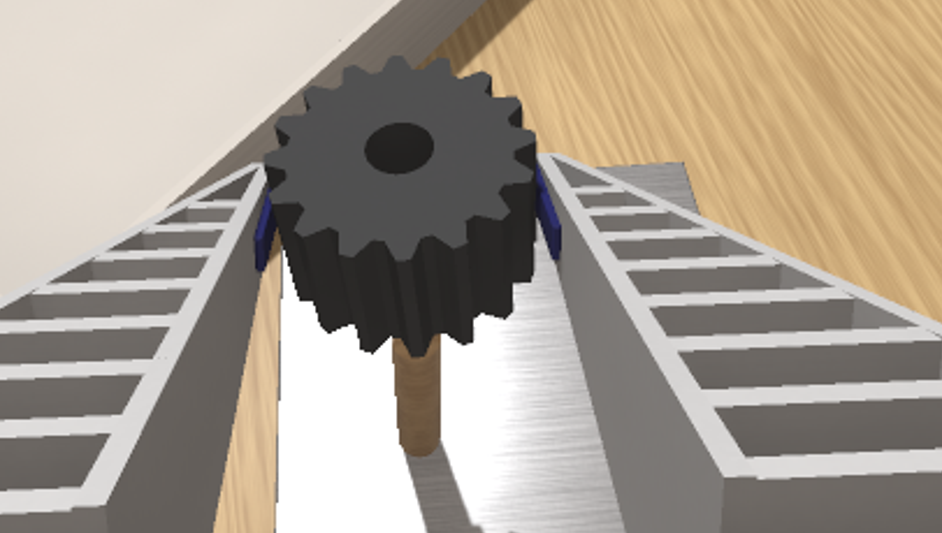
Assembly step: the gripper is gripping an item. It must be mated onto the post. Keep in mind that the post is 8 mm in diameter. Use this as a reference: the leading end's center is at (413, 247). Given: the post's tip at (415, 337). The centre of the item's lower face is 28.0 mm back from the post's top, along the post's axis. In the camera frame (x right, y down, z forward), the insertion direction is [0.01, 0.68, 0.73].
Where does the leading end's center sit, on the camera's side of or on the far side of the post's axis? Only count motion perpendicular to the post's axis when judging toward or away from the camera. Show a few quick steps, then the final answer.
Leading end at (413, 247), post at (415, 337)
Gap along the axis ≈ 28.0 mm
Pushed straight on, it lands at (416, 341)
Its miss has a component of 4.5 px towards the camera
Scale that way ≈ 5.84 px/mm
Offset = 4.5 / 5.84 = 0.8 mm
Answer: Camera's side
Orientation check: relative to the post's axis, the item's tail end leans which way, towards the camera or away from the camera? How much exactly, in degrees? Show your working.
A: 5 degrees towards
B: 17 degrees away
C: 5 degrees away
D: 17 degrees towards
Leading end at (413, 247)
20 mm back along its center line: (399, 150)
If it were straight, that would be at (410, 160)
The difference has a component of 11.4 px away from the camera
At about 6.48 px/mm, that's 11.4 / 6.48 = 1.8 mm
Its tail end leans asin(1.8 / 20) = 5° that way, so its leading end points towards the camera
Answer: C
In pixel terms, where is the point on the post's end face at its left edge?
(390, 338)
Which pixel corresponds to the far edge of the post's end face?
(415, 314)
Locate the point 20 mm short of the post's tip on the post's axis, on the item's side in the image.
(413, 272)
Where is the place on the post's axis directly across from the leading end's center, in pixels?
(412, 242)
